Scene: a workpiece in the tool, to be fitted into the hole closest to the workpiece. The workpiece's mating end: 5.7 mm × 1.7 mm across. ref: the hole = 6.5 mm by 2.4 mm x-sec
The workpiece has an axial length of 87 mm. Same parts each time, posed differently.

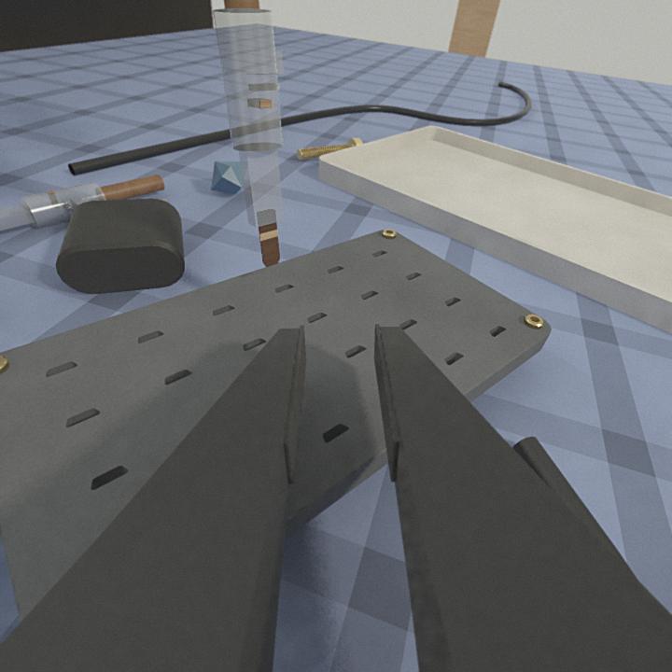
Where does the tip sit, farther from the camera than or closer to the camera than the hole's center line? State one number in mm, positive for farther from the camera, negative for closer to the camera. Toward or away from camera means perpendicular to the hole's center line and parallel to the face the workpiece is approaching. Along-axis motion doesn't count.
1.1
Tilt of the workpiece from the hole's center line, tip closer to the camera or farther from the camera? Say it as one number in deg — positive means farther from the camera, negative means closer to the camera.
-7.7
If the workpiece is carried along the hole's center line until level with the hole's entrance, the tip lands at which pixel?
(271, 286)
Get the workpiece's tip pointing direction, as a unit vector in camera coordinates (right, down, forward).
[0.01, 0.83, 0.56]

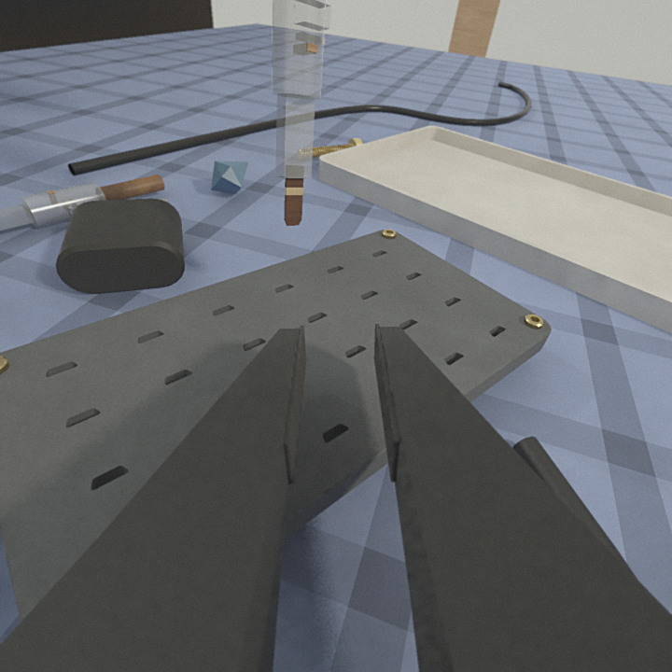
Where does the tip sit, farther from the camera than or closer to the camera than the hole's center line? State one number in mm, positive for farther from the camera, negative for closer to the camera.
4.6
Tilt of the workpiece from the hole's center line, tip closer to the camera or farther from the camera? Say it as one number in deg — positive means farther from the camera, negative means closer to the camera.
-16.0
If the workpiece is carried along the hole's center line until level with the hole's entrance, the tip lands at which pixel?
(291, 279)
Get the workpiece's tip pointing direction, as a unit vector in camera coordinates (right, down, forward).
[-0.08, 0.90, 0.42]

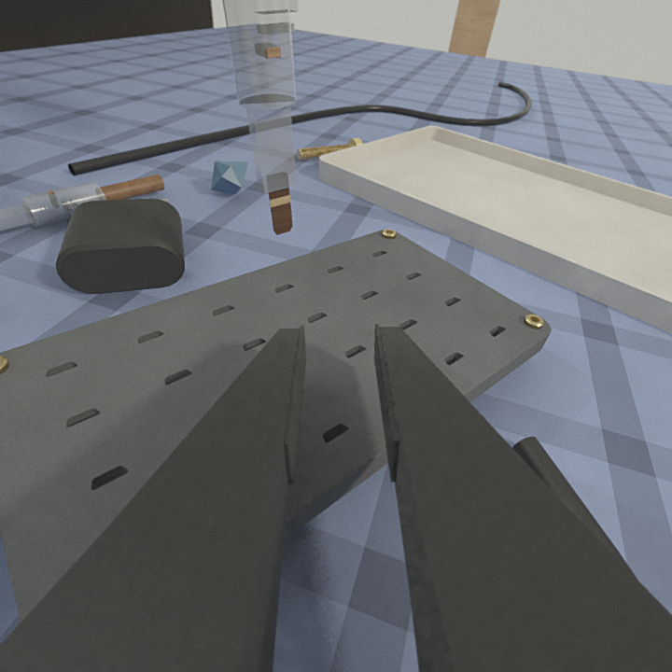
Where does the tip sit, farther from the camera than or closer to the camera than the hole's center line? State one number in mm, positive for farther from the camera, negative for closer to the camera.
-1.3
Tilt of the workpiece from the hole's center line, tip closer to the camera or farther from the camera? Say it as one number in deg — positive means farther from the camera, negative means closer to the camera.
2.2
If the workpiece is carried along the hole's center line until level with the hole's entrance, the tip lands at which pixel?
(282, 290)
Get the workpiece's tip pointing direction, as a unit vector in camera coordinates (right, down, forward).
[0.00, 0.72, 0.69]

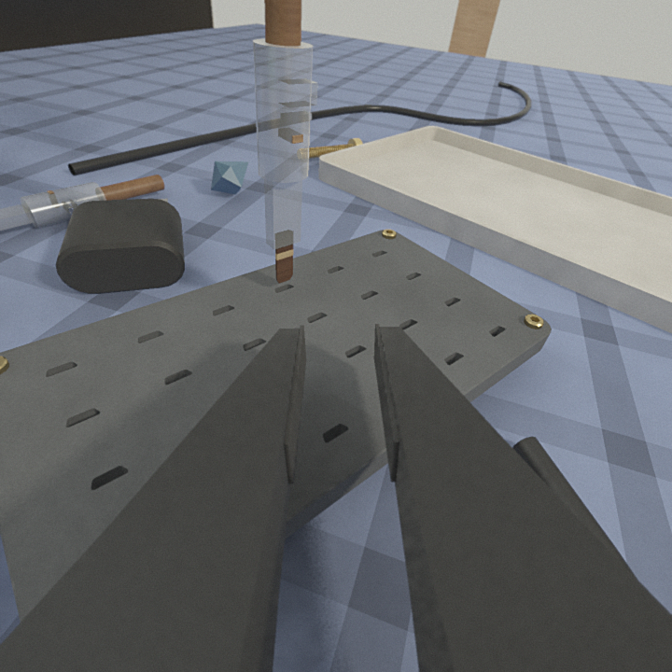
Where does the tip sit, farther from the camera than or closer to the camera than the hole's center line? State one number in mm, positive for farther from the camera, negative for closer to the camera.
0.0
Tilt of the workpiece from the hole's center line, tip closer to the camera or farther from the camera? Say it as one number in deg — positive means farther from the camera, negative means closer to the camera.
0.0
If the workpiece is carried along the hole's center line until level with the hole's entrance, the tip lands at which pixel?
(283, 288)
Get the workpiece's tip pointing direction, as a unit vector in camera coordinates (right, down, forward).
[-0.09, 0.75, 0.65]
